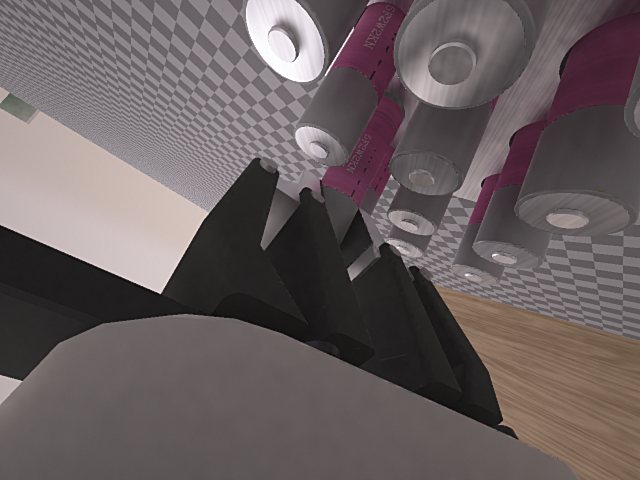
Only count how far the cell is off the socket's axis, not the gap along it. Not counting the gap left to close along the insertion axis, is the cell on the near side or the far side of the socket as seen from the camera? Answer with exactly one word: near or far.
near
